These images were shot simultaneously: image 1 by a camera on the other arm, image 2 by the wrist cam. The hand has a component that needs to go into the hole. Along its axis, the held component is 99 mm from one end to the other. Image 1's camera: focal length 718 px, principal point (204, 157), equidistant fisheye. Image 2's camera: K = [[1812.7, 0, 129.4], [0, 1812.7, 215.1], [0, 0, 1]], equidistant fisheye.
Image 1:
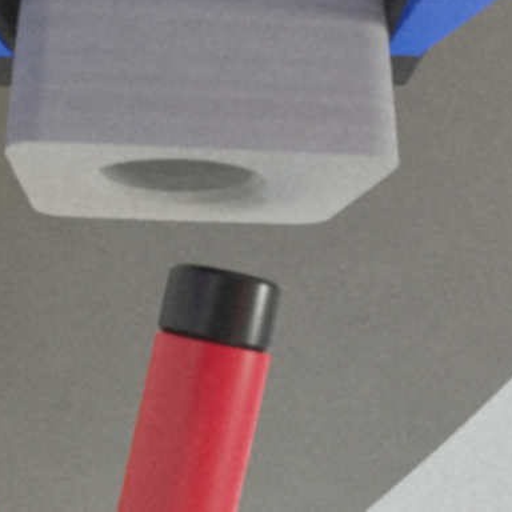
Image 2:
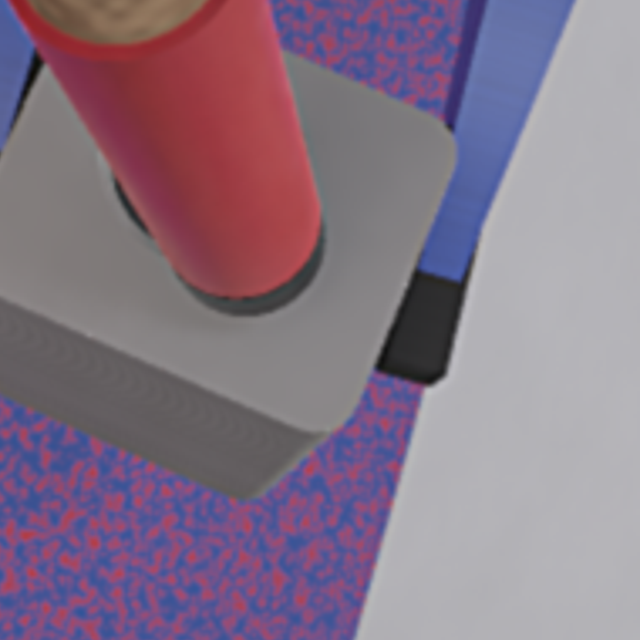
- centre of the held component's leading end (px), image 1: (227, 274)
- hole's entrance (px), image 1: (176, 184)
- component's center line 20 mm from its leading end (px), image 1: (197, 413)
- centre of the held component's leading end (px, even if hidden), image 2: (248, 242)
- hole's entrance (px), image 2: (204, 161)
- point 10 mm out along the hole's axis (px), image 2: (211, 134)
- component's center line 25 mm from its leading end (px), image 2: (219, 172)
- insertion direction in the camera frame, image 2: [-0.04, 0.25, 0.97]
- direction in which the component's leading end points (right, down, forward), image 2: [0.17, 0.26, 0.95]
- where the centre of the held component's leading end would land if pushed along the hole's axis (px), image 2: (238, 264)
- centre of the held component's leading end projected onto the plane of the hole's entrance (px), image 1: (227, 202)

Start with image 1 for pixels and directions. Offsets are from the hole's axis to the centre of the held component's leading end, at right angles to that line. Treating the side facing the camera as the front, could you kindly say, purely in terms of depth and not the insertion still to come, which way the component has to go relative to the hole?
Toward the front

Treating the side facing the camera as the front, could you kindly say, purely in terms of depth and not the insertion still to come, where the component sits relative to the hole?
Behind it

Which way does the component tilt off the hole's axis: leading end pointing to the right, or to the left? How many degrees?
12° right

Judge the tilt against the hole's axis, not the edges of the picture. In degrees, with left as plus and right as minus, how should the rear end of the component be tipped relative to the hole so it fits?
-12°

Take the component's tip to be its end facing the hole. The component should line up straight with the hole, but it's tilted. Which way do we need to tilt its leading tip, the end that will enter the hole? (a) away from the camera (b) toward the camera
a

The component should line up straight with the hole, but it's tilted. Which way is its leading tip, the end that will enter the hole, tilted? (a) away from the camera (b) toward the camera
b

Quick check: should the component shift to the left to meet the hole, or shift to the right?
It should shift to the left.

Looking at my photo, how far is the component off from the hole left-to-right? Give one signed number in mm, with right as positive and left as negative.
+7.0 mm
